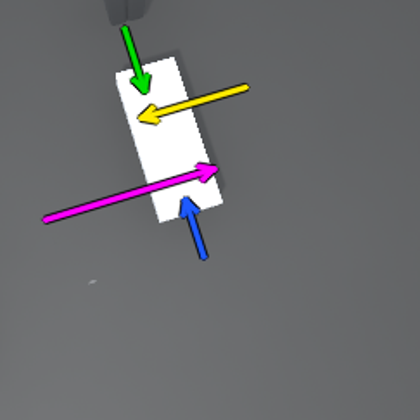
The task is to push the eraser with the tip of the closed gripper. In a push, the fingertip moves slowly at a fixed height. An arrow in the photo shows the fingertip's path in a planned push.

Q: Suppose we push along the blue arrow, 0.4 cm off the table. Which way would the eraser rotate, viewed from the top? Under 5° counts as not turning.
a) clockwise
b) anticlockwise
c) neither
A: c
